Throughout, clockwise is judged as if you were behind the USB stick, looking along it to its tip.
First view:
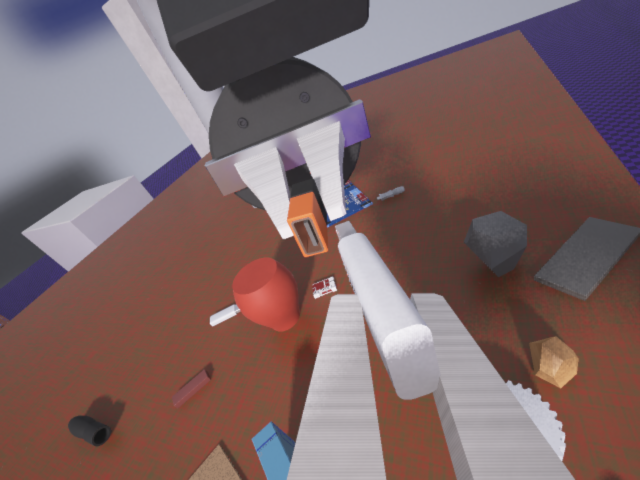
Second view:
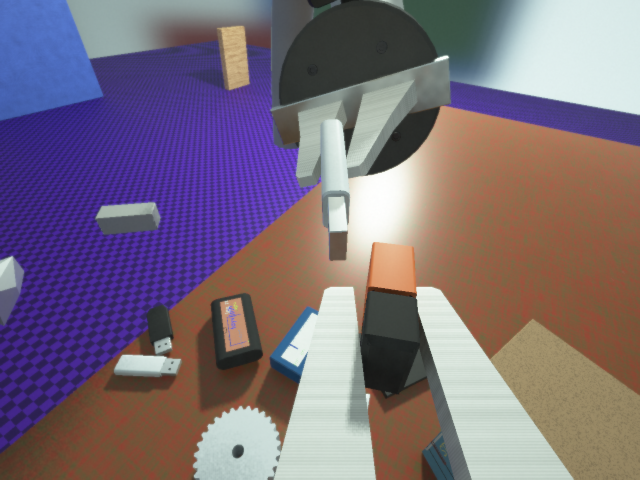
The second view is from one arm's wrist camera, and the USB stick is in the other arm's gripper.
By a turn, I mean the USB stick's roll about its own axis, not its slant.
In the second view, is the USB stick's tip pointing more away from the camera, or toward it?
Toward

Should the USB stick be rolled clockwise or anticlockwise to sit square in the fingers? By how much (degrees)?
Clockwise, 18 degrees
